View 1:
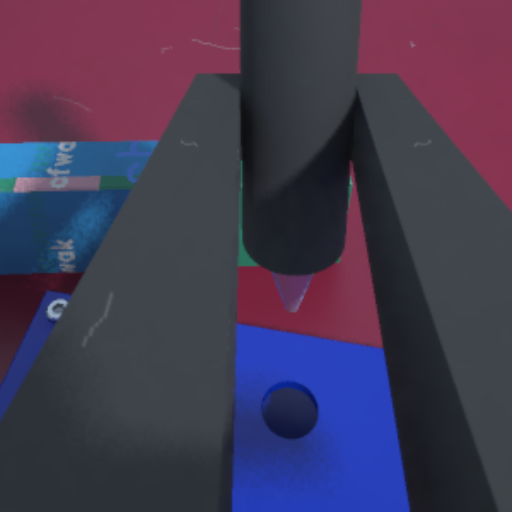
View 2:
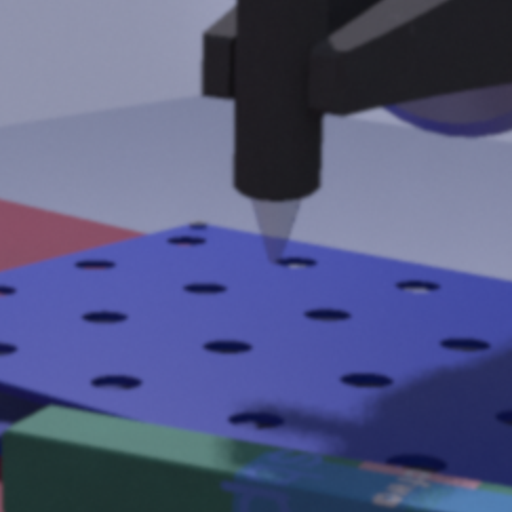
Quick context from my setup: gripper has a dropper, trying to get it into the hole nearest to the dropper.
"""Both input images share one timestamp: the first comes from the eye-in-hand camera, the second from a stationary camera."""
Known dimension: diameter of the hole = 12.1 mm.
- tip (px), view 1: [291, 307]
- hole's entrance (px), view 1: [289, 409]
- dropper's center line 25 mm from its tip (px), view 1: [294, 199]
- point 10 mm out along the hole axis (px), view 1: [293, 381]
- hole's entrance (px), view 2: [256, 420]
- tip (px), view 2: [274, 262]
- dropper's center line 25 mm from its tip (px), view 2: [277, 146]
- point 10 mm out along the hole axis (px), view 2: [257, 376]
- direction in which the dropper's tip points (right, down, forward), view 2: [0.06, 0.90, 0.44]
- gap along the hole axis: 35.0 mm
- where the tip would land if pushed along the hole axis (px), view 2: [268, 421]
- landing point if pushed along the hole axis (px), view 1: [279, 414]
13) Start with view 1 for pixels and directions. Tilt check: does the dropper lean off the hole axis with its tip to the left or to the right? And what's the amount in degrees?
right, 4°
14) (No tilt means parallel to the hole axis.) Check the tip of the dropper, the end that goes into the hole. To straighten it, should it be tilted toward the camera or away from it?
Away from it
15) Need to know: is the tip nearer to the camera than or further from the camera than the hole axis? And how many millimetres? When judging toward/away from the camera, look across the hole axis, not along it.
nearer, 1.5 mm
